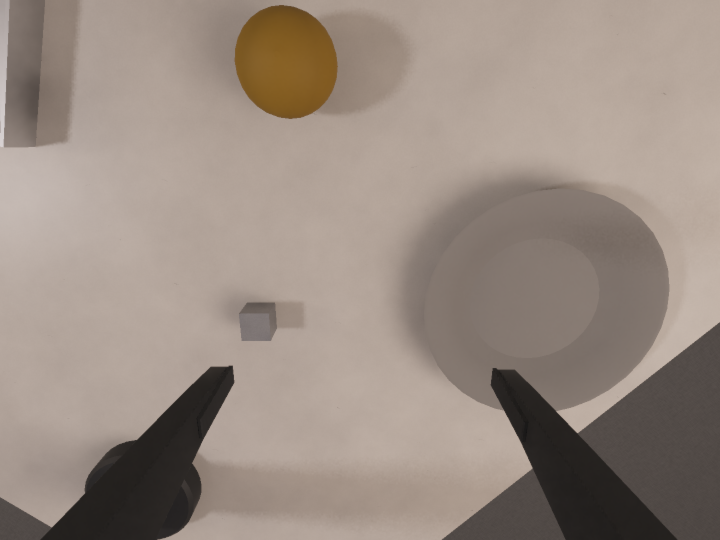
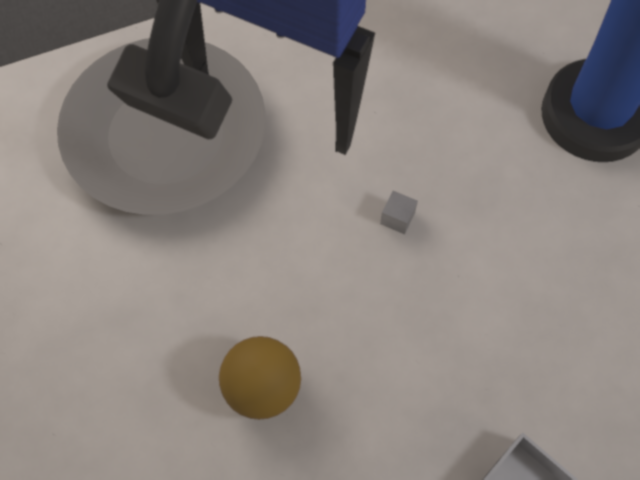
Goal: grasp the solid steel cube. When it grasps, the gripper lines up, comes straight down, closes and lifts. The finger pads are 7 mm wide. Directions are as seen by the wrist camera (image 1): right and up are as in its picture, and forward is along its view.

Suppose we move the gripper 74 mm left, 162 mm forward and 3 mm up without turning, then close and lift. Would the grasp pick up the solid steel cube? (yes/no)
yes
